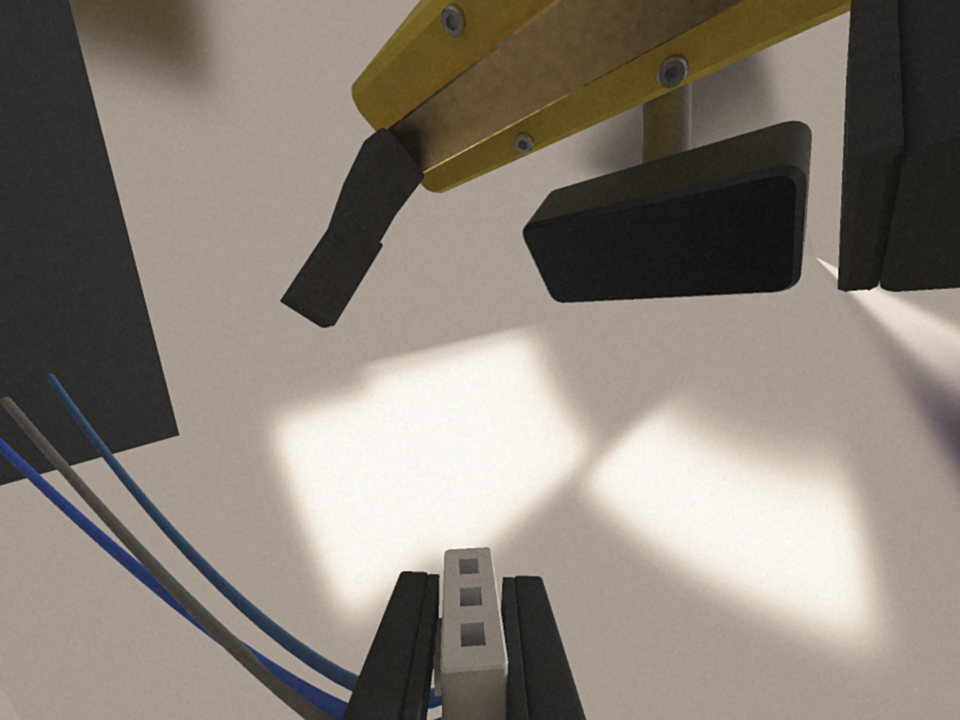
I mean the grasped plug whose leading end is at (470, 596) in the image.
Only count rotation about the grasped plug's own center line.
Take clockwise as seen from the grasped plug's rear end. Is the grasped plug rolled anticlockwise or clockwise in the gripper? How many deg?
Clockwise, 5°
